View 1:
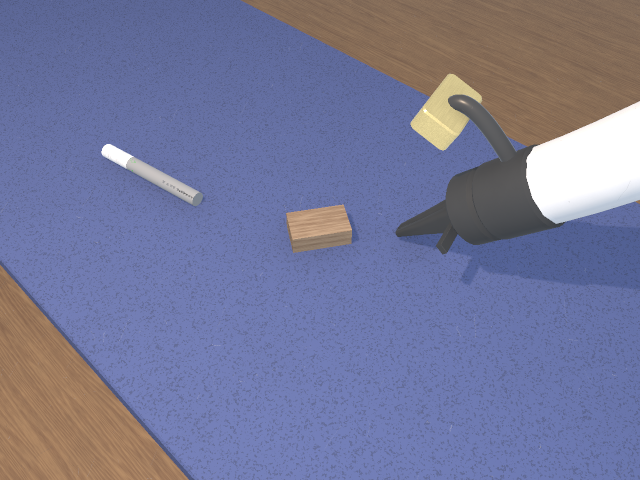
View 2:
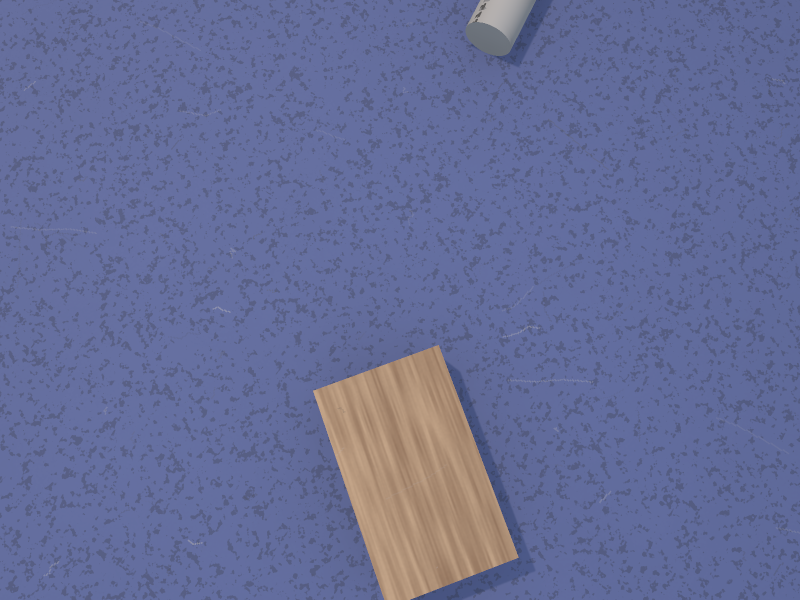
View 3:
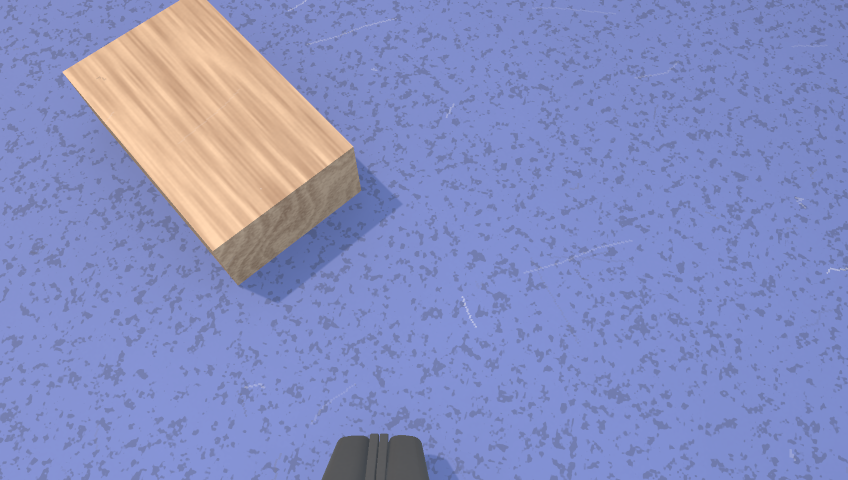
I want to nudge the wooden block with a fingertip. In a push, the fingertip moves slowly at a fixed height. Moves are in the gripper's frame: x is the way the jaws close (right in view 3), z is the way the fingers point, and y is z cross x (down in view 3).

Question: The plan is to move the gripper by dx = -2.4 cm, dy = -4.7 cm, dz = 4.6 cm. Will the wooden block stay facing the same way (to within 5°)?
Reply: No.

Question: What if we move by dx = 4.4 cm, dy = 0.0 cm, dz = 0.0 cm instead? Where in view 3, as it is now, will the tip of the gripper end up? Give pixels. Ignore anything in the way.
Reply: [606, 445]
